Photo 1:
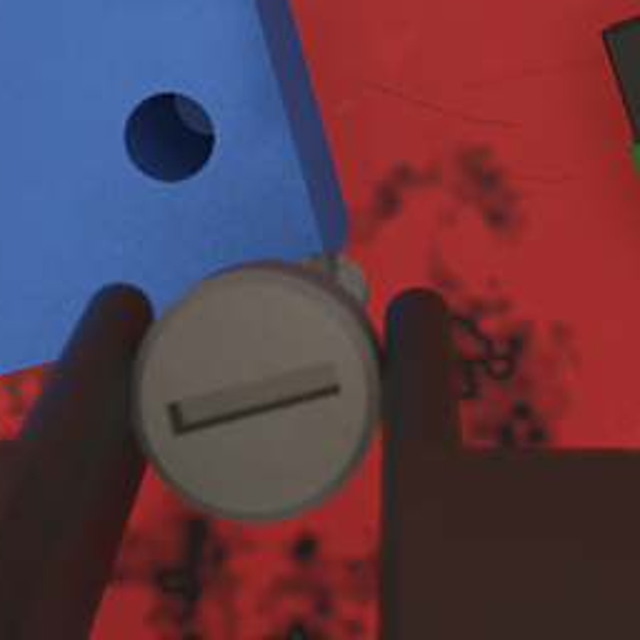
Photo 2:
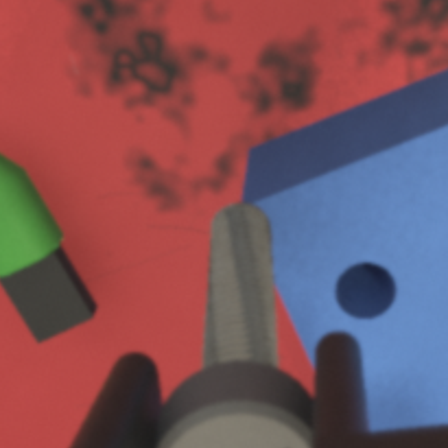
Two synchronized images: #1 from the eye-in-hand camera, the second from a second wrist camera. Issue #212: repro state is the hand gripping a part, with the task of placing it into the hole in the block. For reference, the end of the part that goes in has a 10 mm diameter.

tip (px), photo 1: [326, 294]
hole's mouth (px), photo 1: [169, 137]
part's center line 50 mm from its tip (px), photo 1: [271, 372]
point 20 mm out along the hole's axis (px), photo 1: [137, 167]
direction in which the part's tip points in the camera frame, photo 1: [0.03, 0.04, 1.00]
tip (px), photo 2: [241, 228]
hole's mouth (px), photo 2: [365, 291]
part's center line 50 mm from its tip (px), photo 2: [239, 417]
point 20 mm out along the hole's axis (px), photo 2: [374, 342]
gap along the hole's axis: 7.1 mm
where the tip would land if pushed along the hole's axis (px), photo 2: [243, 213]
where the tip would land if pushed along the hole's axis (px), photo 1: [330, 278]
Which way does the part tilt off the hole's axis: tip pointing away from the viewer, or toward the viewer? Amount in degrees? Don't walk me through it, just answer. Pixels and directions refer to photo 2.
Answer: toward, 7°
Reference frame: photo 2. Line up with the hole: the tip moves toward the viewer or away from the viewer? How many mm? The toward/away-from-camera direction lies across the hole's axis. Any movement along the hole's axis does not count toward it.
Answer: away, 14.8 mm
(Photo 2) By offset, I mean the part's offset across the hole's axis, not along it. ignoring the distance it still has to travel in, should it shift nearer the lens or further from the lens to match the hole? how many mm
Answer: further from the lens, 14.8 mm
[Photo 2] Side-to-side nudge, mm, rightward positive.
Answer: 20.5 mm
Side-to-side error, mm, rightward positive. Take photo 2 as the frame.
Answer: -20.5 mm
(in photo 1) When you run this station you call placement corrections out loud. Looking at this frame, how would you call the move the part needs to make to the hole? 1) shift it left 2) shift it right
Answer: 1
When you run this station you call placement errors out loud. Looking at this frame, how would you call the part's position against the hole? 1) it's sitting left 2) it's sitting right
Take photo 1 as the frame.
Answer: 2
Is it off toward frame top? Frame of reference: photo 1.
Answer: No
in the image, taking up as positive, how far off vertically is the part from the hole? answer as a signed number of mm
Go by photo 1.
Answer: -16.9 mm
